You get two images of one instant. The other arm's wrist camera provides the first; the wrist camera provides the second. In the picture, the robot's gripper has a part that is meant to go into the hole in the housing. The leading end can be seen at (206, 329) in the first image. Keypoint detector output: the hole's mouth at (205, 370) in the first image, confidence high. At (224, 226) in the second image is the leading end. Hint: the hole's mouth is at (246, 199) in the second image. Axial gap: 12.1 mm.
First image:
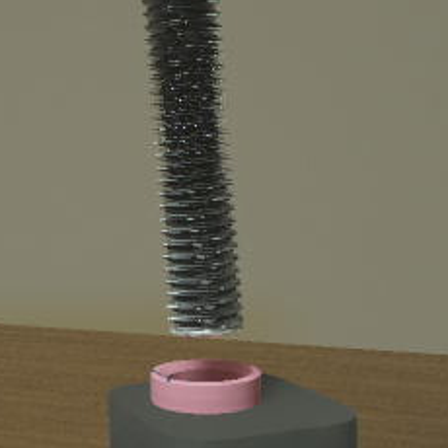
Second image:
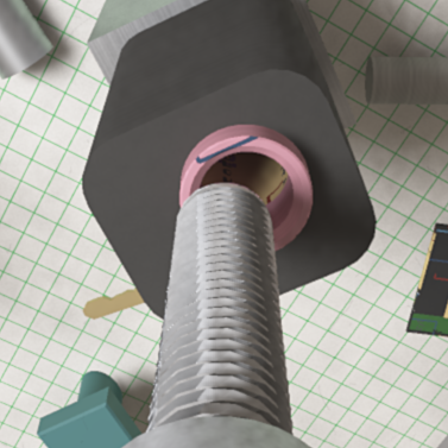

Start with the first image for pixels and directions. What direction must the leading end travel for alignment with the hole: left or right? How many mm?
Left, 0.5 mm
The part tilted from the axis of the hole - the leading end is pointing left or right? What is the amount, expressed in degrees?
Right, 3°
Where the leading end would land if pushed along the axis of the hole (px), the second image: (223, 201)
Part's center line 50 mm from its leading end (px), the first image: (191, 135)
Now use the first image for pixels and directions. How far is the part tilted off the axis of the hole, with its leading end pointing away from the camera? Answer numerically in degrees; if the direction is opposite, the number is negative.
1
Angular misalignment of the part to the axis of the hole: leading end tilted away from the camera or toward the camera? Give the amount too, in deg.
Away, 1°
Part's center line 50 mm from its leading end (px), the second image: (221, 347)
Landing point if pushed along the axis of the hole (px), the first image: (207, 375)
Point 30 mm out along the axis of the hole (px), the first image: (203, 258)
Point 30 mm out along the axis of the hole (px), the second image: (252, 264)
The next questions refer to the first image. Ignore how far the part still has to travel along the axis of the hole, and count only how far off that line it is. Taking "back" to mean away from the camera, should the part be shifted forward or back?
back
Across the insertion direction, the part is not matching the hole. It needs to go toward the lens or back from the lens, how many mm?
Back from the lens, 4.9 mm.
